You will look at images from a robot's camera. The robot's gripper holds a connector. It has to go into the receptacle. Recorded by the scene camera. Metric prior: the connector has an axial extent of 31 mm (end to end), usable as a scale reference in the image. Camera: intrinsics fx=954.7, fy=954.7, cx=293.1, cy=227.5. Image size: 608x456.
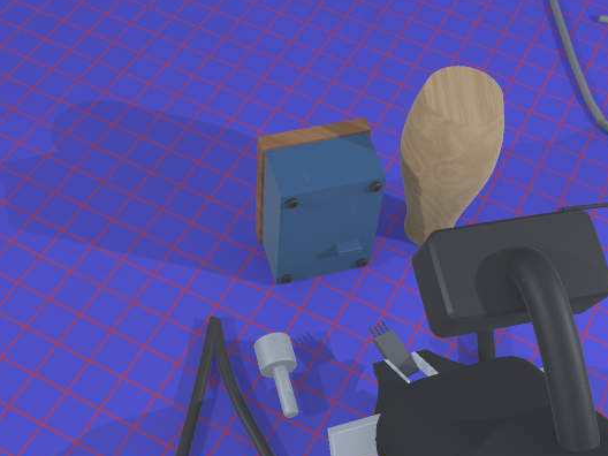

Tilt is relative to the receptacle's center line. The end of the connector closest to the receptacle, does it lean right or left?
It leans left.
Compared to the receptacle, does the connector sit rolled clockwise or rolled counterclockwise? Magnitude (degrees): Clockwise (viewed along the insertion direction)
Can't tell exactly from this view: somewhere between 8.0° clockwise and 24.0° counterclockwise. A closer look or another angle would help.
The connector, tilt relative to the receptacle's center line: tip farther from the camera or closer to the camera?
Closer
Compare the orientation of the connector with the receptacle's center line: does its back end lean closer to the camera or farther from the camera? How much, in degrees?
8.4° farther
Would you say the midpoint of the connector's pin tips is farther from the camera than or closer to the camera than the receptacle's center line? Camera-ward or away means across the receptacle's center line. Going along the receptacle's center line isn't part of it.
Farther
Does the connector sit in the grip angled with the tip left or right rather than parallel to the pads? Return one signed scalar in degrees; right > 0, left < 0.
-11.8
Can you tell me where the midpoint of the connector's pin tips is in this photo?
[375, 324]
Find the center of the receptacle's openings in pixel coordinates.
[350, 252]
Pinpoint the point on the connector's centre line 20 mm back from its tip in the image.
[397, 356]
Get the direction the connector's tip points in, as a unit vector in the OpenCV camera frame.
[-0.50, -0.75, 0.43]
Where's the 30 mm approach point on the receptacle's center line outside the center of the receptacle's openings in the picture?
[368, 299]
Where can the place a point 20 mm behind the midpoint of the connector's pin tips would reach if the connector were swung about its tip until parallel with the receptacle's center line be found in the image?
[388, 358]
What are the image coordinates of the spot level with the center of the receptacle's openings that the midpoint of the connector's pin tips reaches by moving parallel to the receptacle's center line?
[349, 256]
